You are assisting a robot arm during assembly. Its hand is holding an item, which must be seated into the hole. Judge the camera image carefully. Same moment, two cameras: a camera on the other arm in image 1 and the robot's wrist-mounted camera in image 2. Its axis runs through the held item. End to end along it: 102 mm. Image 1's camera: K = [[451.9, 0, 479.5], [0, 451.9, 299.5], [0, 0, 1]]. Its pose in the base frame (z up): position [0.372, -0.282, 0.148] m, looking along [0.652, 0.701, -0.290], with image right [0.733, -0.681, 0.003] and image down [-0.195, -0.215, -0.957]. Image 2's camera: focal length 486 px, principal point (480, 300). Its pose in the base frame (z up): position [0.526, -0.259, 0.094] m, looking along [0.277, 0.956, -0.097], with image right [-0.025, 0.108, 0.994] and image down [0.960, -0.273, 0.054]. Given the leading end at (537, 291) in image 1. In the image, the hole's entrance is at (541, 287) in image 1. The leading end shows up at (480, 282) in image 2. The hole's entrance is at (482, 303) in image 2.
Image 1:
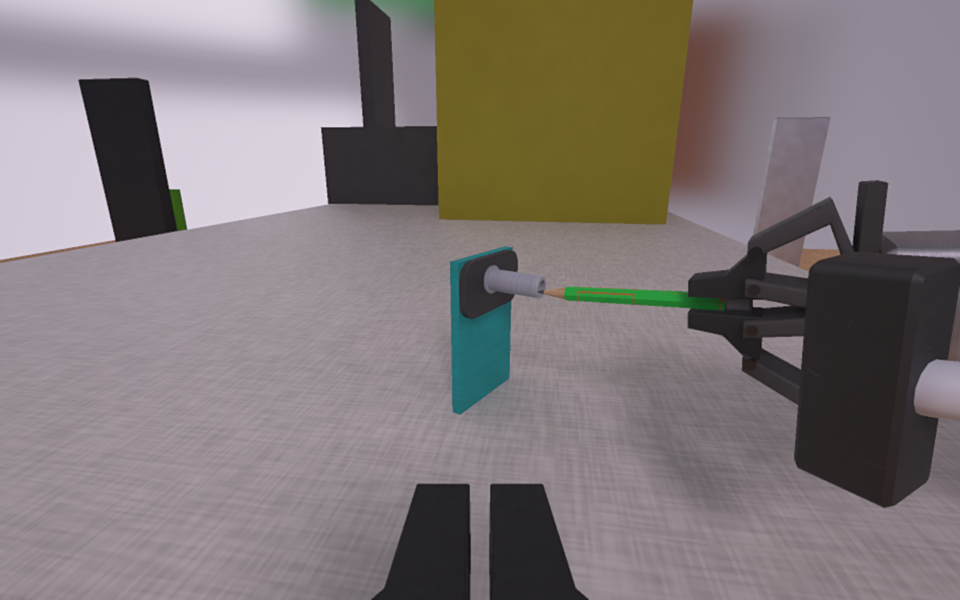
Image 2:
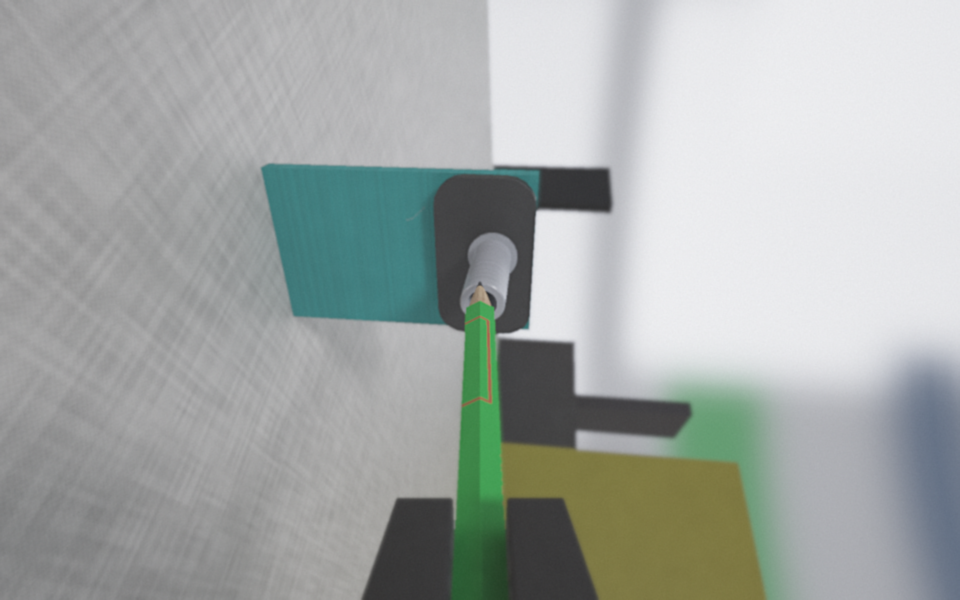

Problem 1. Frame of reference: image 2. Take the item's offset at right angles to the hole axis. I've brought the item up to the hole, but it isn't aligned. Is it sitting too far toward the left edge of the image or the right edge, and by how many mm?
The left edge, 2.0 mm
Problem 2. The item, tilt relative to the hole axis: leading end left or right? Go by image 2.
Left
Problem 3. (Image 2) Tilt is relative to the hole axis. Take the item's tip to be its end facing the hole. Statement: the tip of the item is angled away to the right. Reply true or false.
false
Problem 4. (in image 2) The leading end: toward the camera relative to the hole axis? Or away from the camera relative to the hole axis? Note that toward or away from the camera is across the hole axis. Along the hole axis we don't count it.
Toward
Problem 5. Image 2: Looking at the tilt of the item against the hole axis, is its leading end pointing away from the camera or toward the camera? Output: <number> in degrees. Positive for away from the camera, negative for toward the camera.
1.4
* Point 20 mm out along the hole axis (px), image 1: (575, 293)
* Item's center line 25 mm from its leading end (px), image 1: (580, 294)
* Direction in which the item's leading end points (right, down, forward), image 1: [-0.82, -0.06, 0.56]
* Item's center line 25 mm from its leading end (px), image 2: (480, 331)
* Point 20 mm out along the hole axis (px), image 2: (473, 342)
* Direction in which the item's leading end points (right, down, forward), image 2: [0.00, -0.49, 0.87]
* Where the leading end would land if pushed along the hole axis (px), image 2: (480, 280)
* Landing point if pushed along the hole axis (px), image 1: (535, 291)
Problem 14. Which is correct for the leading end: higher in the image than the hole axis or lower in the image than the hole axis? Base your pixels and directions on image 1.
Lower
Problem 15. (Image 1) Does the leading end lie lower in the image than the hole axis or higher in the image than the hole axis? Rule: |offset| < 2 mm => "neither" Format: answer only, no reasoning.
Lower
